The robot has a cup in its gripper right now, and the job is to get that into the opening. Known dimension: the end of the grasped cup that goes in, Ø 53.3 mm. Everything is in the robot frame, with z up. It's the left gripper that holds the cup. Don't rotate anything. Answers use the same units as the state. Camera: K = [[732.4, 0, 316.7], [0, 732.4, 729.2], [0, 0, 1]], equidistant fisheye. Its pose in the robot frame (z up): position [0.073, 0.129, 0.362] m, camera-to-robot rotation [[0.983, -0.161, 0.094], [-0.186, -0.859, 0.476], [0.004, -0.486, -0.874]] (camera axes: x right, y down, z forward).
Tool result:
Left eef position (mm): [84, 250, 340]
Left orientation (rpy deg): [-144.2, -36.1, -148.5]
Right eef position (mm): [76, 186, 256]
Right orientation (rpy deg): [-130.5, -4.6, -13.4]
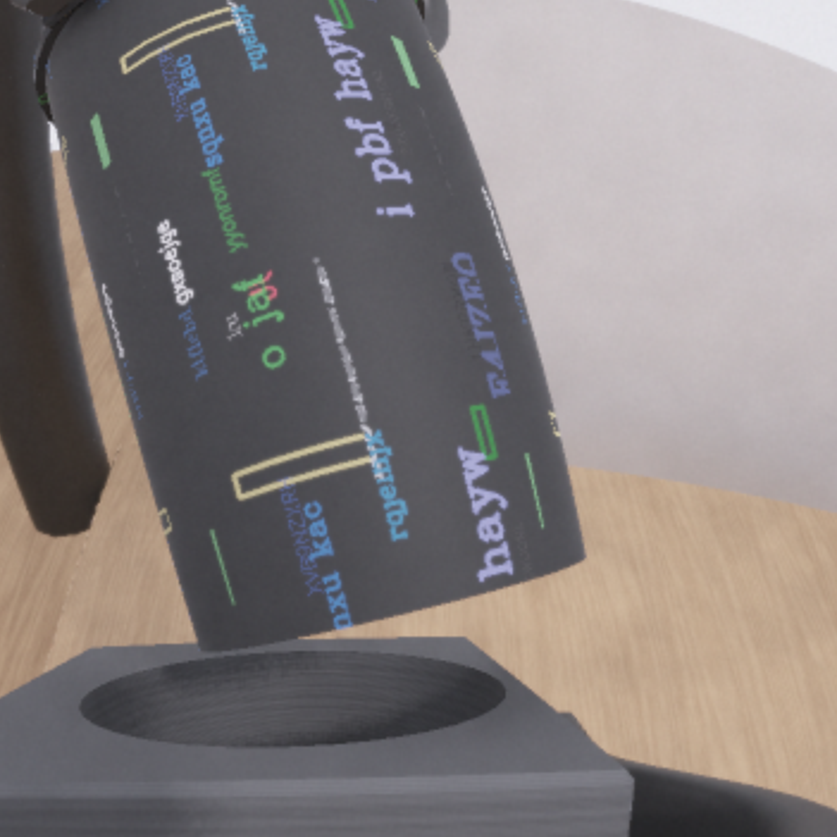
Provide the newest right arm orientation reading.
[-130.5, -4.6, -13.4]
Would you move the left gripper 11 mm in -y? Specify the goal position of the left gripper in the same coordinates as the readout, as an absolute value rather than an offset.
[84, 239, 340]
